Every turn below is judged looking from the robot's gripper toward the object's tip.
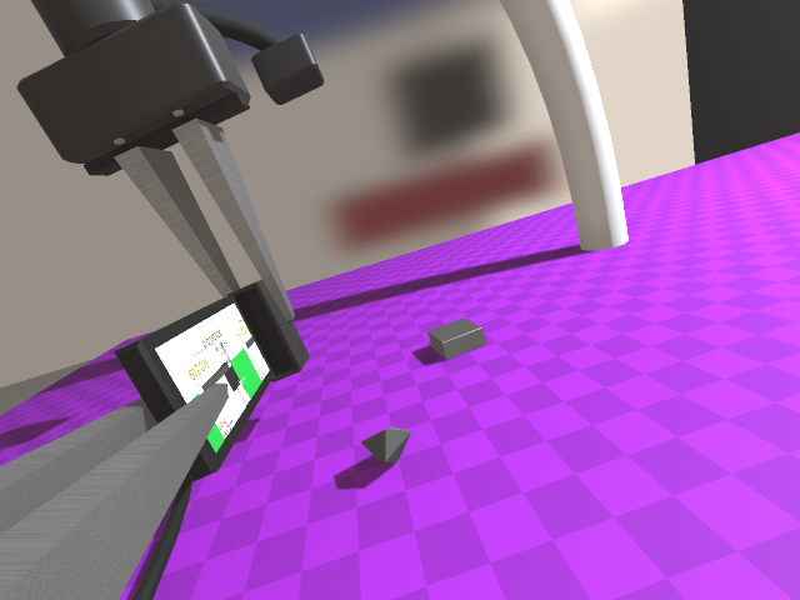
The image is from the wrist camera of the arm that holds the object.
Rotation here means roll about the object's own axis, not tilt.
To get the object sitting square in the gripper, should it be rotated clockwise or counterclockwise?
clockwise

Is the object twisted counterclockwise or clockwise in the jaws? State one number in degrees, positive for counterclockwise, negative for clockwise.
+23
